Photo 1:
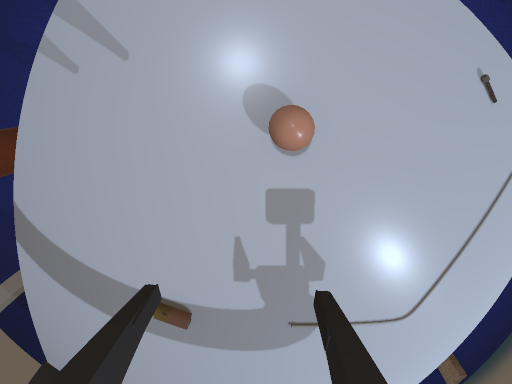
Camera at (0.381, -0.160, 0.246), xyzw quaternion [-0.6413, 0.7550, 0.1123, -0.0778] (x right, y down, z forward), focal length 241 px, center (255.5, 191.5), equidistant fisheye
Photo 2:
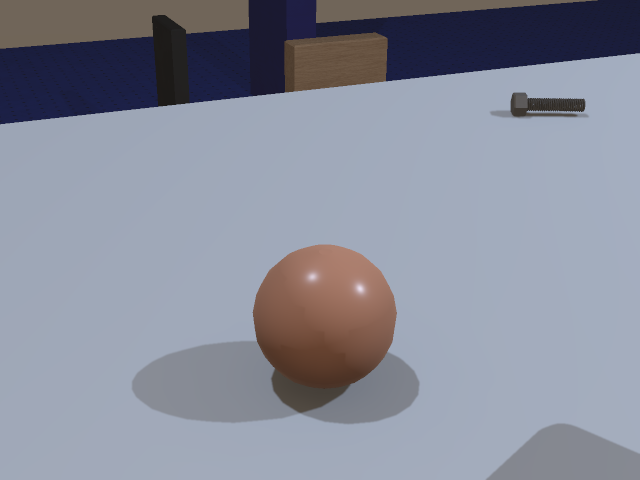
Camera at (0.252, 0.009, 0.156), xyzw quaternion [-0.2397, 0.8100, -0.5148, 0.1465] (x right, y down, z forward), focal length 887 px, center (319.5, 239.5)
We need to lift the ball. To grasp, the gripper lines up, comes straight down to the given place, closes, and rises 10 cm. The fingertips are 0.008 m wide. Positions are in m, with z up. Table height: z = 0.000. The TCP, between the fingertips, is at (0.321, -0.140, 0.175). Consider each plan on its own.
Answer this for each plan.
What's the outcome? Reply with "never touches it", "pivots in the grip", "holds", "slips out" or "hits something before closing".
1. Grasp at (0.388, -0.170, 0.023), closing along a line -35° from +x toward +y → slips out
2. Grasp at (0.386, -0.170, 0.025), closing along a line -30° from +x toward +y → slips out
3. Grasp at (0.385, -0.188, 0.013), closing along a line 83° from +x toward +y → holds
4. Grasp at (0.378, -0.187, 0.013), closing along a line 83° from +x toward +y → holds
